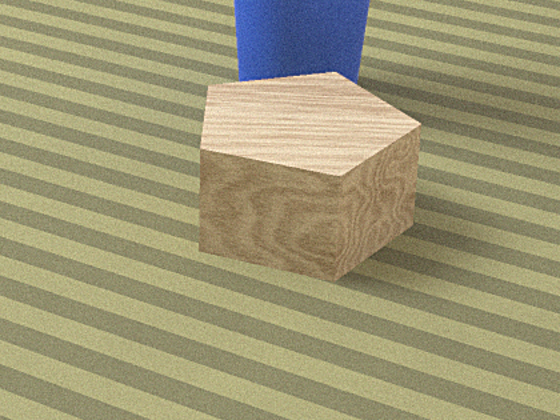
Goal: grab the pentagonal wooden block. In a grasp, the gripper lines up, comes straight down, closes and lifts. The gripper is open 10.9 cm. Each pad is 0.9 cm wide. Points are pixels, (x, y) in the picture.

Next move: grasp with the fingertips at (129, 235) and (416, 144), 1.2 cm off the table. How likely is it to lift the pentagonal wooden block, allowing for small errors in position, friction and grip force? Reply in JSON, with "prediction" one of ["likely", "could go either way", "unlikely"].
{"prediction": "likely"}
